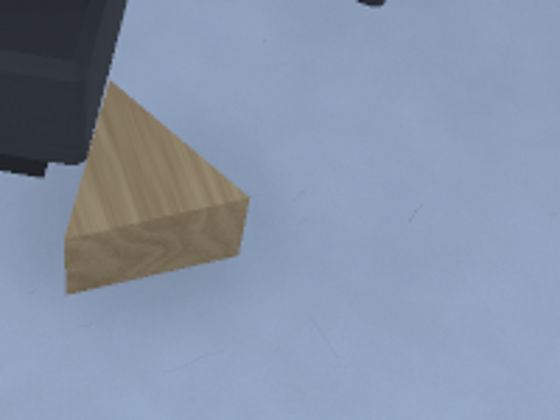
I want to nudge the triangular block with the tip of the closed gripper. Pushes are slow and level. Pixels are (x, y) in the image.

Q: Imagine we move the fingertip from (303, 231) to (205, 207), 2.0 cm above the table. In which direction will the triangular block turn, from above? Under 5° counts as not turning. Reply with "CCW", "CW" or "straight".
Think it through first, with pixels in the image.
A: In the image, it goes mostly left.
The center of mass is at (139, 200). Projected to the push's height, it's at (139, 191).
The push's line passes through the center of mass.
Pushing left, through the center of mass, slides it with almost no turn.
Answer: straight
